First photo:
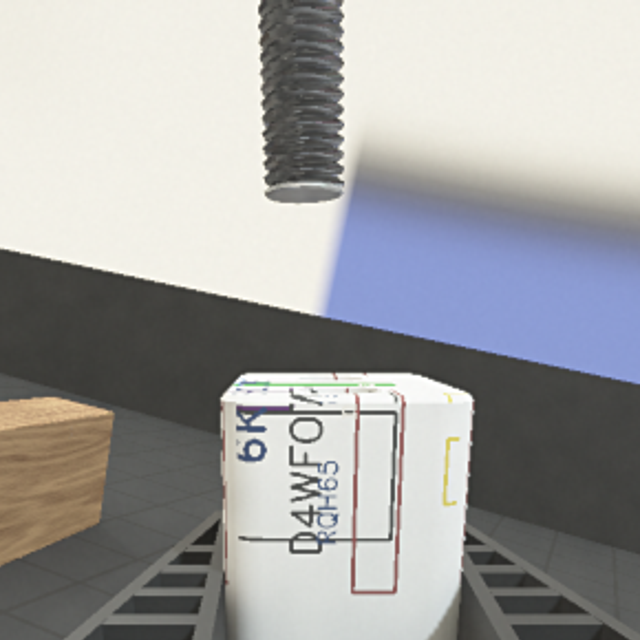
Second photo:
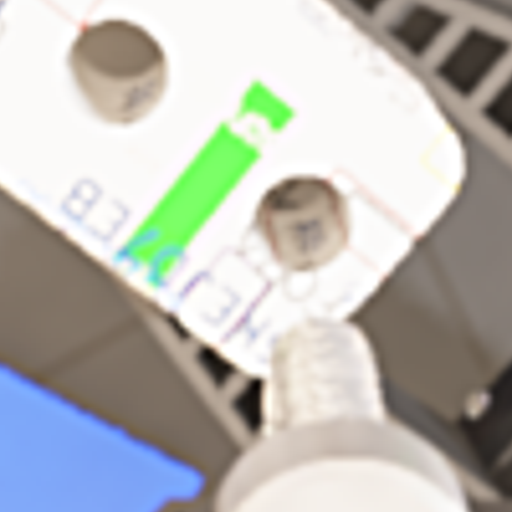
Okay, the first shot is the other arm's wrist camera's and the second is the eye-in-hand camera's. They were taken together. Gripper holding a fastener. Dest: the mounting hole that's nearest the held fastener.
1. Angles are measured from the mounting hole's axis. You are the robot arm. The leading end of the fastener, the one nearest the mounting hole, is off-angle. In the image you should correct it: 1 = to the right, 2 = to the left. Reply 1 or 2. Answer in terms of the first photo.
2
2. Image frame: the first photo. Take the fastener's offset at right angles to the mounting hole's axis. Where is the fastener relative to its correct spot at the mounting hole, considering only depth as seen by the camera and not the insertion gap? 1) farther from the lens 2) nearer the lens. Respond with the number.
2
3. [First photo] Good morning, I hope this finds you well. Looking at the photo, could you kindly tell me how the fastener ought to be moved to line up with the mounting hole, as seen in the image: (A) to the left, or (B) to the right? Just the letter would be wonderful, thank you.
B
